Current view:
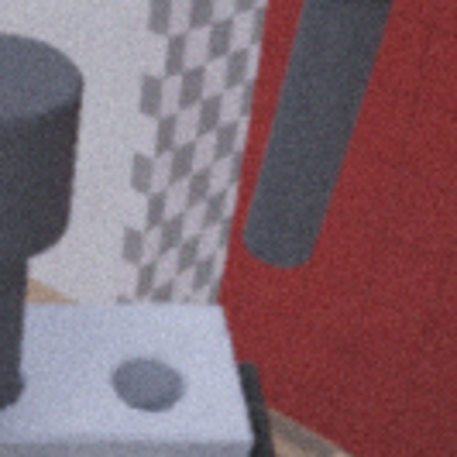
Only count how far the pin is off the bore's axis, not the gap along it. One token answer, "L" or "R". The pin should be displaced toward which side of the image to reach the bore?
L
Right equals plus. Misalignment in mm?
10.1 mm
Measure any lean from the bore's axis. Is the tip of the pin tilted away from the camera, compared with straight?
Yes
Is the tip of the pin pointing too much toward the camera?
No
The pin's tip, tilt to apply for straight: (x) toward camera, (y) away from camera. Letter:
x
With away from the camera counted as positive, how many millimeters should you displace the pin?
-7.1 mm
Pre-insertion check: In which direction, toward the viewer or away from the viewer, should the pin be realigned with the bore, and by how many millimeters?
Toward the viewer, 7.1 mm
